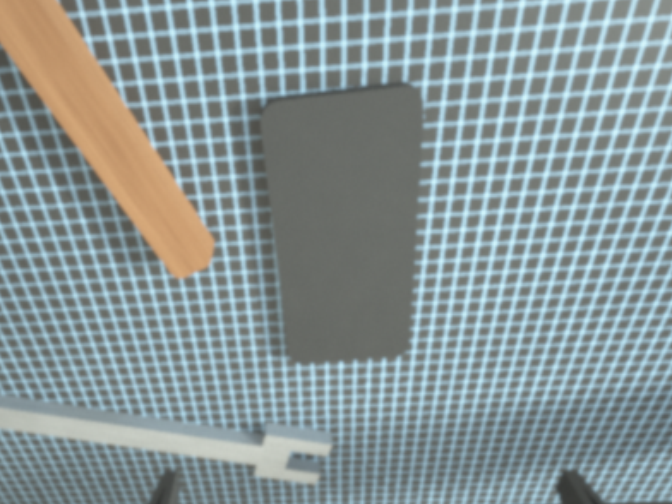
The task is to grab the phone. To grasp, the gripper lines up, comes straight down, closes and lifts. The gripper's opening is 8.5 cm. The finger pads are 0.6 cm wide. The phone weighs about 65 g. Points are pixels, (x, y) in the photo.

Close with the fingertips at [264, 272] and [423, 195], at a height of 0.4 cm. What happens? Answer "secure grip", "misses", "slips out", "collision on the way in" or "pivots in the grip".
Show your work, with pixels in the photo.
Way in: clear.
The fingers overlap it by 0.4 cm from their tips.
Width at the pads: 7.5 cm
Once gripped, the pads press on it about 20° from head-on.
Weight: about 65 g
Center of mass: [344, 245], 0.8 cm horizontally from the middle of where it's gripped
The pads can hold that.
Answer: secure grip
